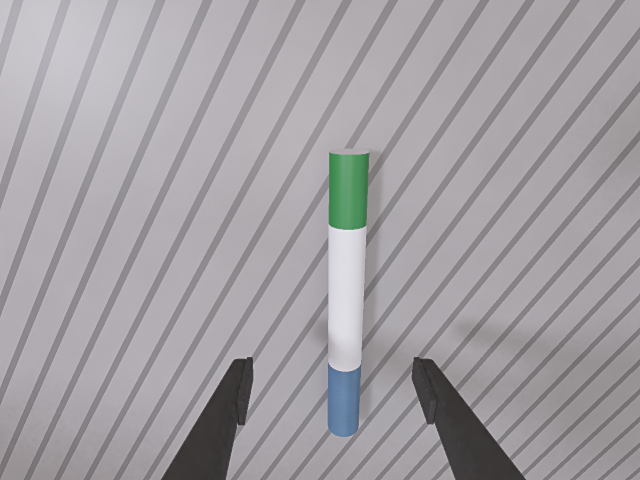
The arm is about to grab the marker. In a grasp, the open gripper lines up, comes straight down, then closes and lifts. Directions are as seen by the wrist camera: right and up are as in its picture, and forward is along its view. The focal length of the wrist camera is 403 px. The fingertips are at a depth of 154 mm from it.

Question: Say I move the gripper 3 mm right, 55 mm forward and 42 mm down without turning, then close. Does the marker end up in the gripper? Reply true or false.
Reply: true
